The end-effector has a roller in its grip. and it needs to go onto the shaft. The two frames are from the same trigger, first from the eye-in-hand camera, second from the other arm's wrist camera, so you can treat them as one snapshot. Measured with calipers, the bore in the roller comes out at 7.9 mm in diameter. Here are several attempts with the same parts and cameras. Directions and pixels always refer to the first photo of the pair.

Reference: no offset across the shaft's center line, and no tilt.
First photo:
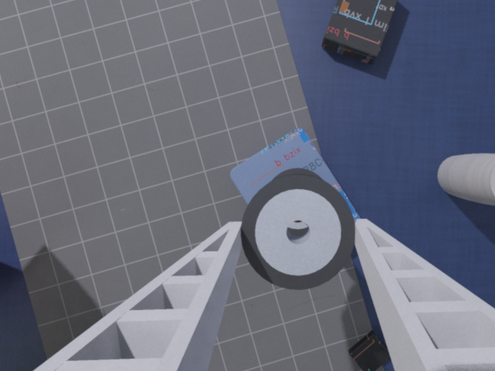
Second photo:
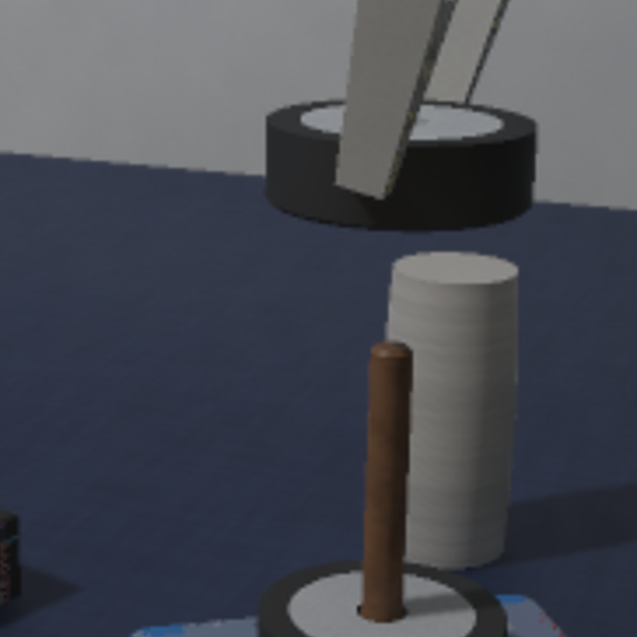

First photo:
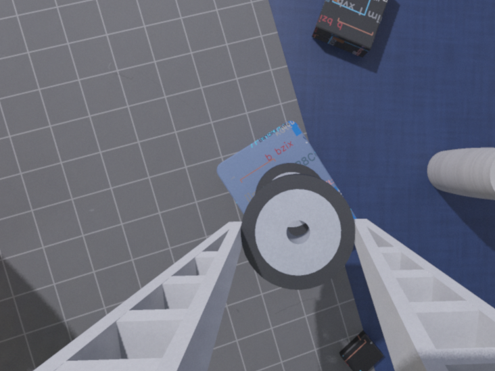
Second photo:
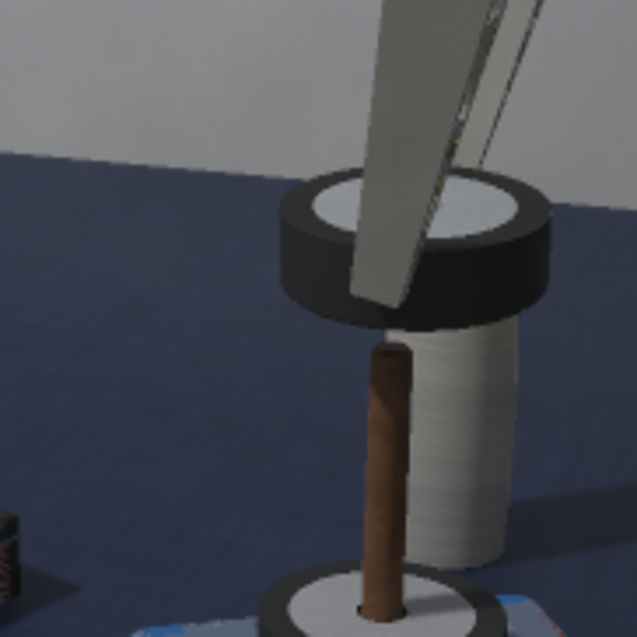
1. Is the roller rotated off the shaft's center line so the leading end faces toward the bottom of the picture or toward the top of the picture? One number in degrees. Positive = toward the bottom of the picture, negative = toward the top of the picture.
0
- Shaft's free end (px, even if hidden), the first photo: (301,211)

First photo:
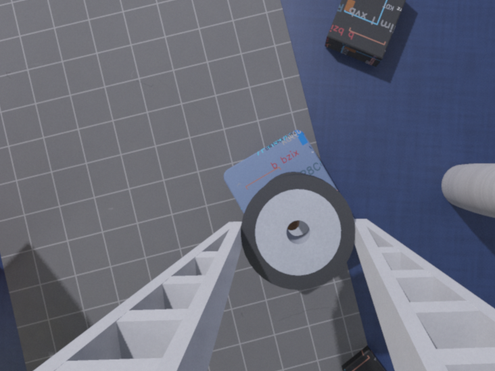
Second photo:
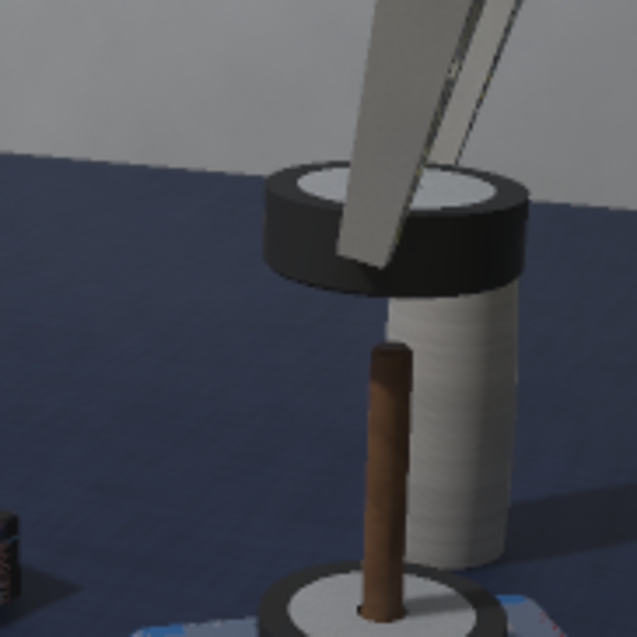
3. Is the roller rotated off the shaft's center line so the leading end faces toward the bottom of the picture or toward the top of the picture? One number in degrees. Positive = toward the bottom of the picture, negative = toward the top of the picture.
-1
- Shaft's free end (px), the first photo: (291,222)

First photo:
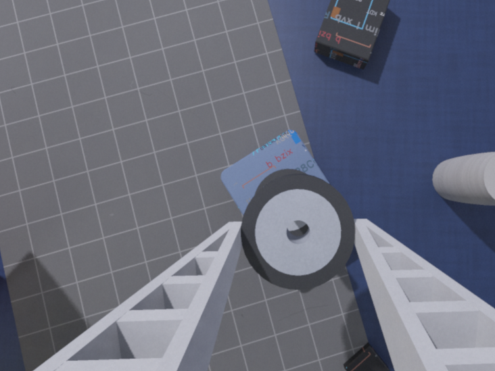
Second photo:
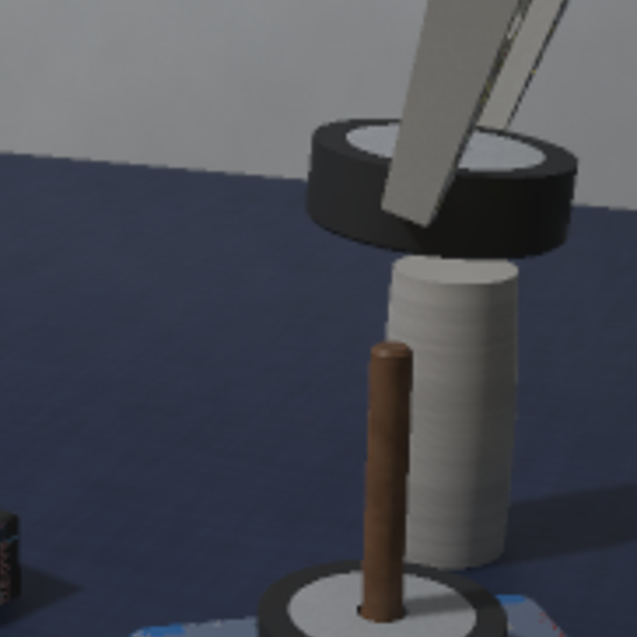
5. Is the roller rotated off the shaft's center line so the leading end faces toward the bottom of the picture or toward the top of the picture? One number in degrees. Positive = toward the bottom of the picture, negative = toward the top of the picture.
-4
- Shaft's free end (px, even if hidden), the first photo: (285,209)

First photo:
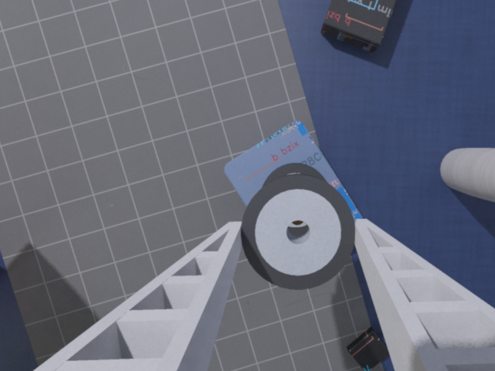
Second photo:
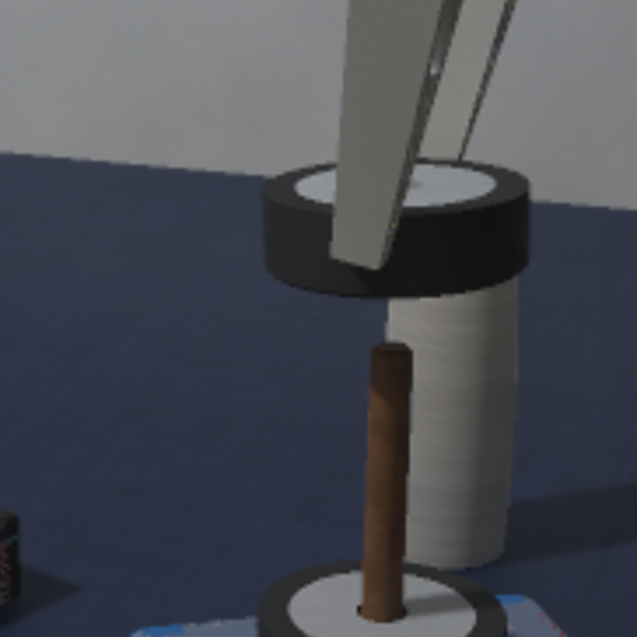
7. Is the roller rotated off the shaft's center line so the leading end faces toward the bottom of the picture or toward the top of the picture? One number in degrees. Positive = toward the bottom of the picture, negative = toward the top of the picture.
+3
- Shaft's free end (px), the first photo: (297,217)

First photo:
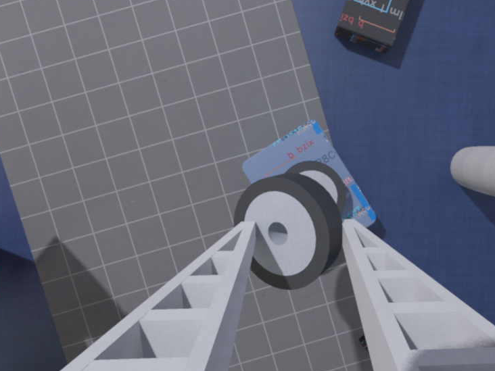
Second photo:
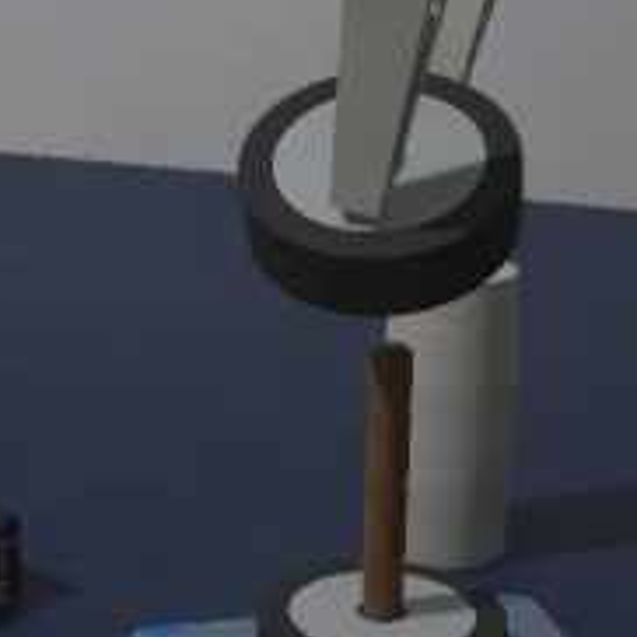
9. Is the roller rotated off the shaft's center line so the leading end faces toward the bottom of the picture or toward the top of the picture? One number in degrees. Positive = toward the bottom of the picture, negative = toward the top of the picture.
-3
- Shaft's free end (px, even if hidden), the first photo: (315,212)
